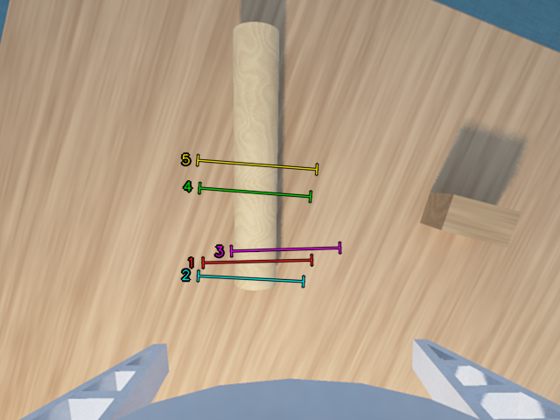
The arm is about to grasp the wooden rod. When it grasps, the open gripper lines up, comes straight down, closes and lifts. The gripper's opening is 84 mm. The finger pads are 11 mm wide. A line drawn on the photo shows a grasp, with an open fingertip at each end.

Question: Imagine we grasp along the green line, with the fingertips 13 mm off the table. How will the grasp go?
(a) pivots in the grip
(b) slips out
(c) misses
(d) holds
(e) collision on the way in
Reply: d
